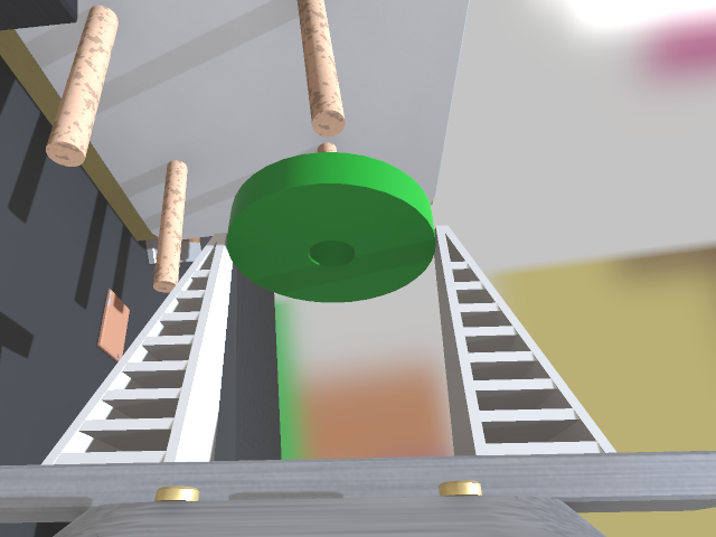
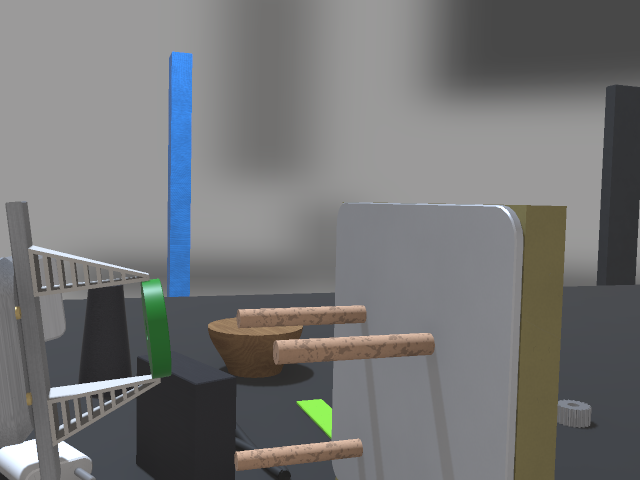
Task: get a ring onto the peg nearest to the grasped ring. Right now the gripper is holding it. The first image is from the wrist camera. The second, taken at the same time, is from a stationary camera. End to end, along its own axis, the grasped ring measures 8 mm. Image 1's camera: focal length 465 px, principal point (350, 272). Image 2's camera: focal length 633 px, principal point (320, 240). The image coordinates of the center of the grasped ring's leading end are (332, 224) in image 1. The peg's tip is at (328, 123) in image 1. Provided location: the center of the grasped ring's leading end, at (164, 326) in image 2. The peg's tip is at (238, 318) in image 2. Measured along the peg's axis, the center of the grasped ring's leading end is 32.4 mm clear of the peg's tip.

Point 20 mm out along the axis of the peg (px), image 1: (337, 182)
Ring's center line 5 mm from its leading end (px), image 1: (332, 243)
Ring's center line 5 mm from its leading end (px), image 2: (153, 328)
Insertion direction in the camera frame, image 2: [0.95, 0.00, 0.32]
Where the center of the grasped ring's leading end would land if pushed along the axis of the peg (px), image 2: (238, 323)
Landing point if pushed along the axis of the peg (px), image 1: (319, 123)
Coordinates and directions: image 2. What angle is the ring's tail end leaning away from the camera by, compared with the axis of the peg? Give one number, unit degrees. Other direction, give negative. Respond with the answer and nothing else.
1
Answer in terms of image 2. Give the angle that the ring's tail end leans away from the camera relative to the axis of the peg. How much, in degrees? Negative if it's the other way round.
1
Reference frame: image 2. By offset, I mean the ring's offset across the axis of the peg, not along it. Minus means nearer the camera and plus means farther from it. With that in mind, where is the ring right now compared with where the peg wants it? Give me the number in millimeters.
+0.9 mm
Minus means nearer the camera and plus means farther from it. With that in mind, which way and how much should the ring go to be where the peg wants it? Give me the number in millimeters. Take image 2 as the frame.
-0.9 mm
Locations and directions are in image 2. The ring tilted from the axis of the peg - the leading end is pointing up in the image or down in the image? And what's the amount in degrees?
Up, 6 degrees
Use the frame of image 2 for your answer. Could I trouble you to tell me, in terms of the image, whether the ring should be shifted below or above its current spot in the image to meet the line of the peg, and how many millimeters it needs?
Above, 2.3 mm
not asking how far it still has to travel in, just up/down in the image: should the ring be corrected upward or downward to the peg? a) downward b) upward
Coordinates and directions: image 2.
b
